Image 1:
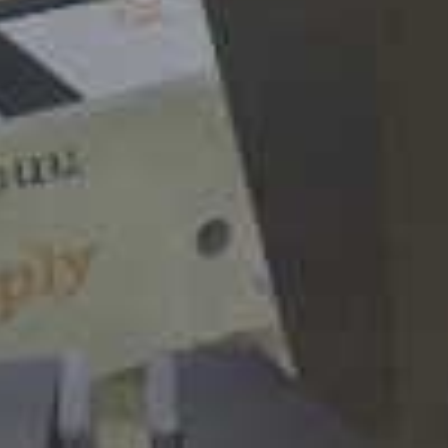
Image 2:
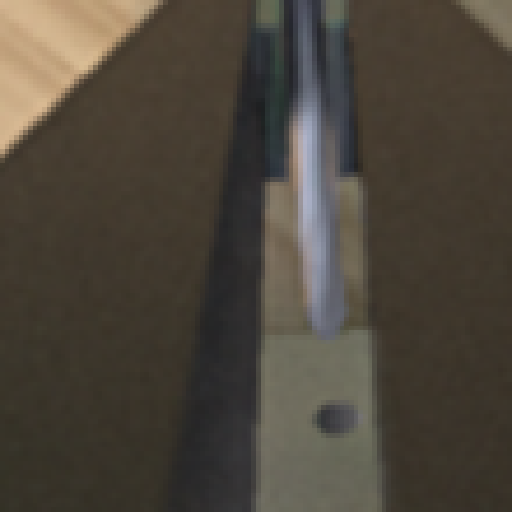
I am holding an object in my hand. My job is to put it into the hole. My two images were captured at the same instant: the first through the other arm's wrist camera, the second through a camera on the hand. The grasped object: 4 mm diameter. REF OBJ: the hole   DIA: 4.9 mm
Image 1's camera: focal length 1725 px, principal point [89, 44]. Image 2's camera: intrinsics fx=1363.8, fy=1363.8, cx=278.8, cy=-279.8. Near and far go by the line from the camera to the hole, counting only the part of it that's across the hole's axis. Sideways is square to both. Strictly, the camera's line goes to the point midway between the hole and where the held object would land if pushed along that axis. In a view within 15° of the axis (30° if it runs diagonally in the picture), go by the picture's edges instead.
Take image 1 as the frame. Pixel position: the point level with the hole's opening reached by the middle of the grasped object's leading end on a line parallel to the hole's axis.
[216, 235]
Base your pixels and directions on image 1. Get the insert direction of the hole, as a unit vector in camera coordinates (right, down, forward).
[-0.47, -0.34, 0.82]
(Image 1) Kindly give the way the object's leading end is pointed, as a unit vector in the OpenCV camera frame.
[-0.47, -0.34, 0.82]
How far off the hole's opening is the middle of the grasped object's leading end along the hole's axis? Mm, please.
10 mm
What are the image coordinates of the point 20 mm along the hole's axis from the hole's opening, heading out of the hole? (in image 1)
[313, 319]
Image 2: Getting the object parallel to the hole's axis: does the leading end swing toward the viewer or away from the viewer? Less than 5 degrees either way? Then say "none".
none
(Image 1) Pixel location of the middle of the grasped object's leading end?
[263, 273]
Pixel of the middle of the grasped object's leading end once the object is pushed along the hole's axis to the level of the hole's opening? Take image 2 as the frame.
[333, 420]
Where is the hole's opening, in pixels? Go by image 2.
[336, 418]
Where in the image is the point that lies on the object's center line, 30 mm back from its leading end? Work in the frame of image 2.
[307, 57]
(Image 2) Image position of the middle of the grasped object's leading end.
[327, 334]
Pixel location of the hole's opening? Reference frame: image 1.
[213, 237]
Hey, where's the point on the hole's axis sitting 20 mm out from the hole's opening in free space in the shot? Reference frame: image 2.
[324, 241]
